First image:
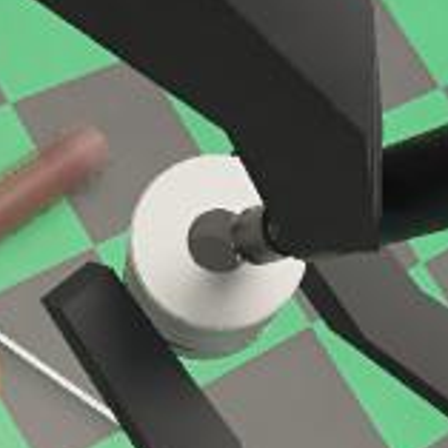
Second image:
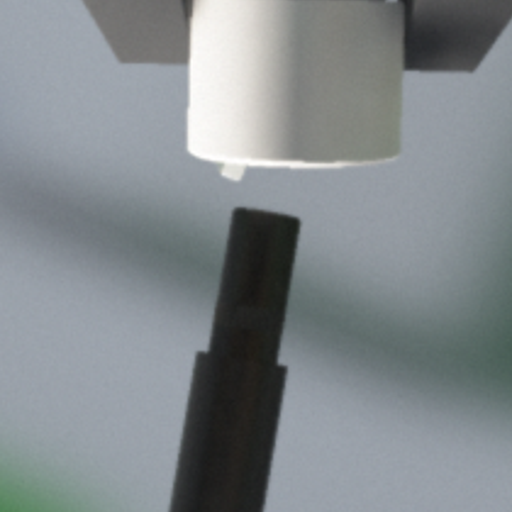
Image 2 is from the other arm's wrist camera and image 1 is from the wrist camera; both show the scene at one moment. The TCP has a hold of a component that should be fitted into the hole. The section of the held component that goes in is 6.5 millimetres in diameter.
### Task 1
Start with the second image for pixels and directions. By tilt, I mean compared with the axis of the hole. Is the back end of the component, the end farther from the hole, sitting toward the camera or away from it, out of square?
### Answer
Toward the camera

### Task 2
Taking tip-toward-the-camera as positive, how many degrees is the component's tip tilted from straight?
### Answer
-15 degrees

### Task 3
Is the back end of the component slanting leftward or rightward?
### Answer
It slants leftward.

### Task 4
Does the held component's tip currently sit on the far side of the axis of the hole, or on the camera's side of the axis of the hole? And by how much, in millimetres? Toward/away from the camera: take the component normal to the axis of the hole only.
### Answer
2.8 mm to the camera's side

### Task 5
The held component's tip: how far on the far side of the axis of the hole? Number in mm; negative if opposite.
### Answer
-2.8

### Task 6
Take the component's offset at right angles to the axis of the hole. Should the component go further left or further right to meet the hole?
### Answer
right

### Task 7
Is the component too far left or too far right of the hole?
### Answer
left

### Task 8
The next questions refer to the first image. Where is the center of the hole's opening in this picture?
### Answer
x=219, y=240

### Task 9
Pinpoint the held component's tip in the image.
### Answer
x=257, y=235

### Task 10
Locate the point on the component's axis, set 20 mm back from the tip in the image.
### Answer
x=335, y=211

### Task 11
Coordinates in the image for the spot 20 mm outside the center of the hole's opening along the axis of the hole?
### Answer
x=238, y=194

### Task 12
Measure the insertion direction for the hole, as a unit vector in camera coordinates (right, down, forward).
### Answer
[-0.25, 0.24, 0.94]

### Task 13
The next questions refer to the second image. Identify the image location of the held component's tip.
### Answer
x=267, y=213

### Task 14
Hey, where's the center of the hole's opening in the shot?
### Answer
x=294, y=154

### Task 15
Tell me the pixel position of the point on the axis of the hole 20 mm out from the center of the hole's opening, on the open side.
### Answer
x=289, y=357

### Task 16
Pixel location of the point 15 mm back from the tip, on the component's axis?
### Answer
x=240, y=372

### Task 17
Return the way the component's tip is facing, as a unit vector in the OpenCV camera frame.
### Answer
[0.16, -0.96, 0.24]

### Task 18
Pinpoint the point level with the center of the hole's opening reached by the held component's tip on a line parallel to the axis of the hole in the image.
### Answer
x=268, y=156

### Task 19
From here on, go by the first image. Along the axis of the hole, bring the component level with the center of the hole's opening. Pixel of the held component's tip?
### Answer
x=251, y=247

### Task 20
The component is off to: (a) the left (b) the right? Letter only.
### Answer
b

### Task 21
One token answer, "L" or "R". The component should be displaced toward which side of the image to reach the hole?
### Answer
L

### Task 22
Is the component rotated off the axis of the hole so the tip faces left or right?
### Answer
left

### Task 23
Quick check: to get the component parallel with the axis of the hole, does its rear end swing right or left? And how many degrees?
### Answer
16 degrees left
